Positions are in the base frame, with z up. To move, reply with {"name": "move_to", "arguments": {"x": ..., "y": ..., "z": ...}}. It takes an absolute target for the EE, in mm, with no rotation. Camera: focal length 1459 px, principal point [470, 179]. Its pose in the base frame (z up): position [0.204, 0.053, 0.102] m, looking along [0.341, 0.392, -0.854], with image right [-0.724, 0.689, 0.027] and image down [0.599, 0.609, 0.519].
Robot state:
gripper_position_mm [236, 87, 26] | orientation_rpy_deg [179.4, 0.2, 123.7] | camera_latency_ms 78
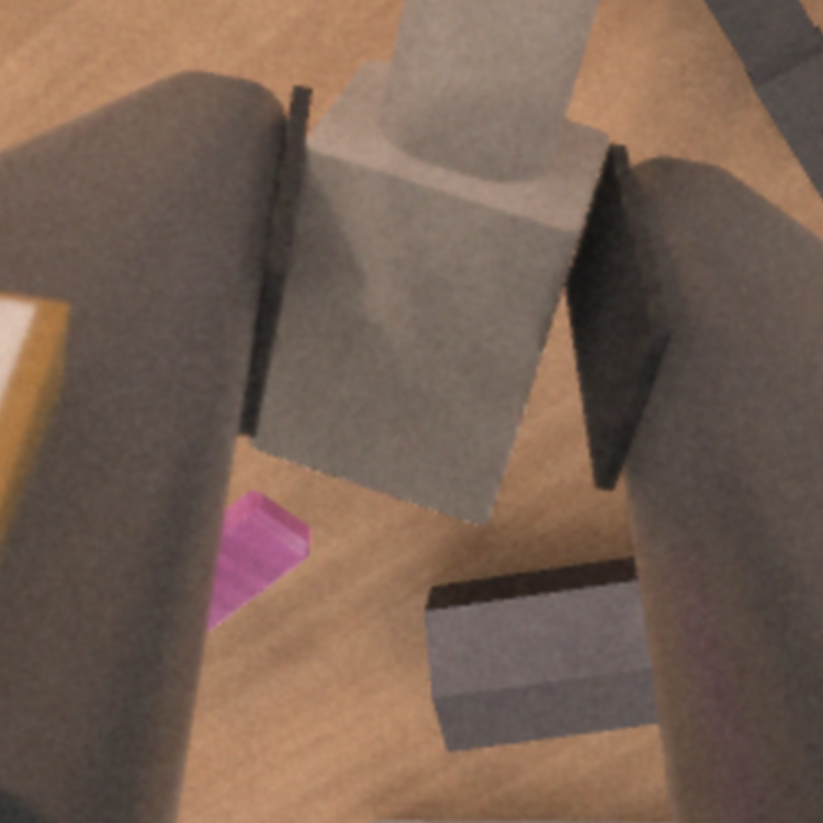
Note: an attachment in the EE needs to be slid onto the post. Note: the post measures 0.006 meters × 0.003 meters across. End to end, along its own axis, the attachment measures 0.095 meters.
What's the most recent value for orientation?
[179.4, 0.2, 123.7]
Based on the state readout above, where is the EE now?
[236, 87, 26]
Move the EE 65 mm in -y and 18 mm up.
{"name": "move_to", "arguments": {"x": 236, "y": 22, "z": 44}}
